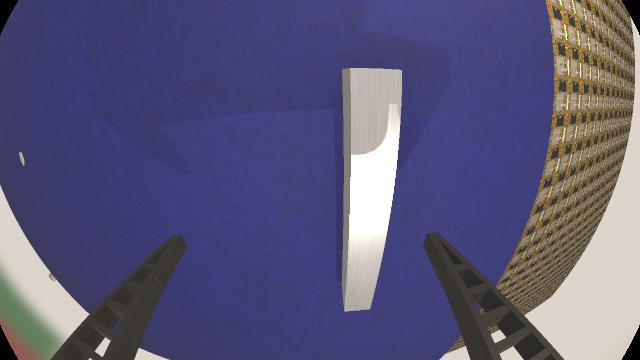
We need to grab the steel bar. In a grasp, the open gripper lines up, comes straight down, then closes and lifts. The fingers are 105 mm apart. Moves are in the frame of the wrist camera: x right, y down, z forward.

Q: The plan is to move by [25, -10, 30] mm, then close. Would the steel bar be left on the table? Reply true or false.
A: false

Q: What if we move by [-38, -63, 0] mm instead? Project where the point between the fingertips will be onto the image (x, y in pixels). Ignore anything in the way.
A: [213, 96]

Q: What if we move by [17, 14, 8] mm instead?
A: [339, 271]

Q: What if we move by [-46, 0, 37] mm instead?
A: [228, 224]

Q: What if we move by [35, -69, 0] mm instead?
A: [382, 79]

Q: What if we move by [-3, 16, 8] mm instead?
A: [293, 276]

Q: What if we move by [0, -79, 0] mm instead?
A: [300, 56]
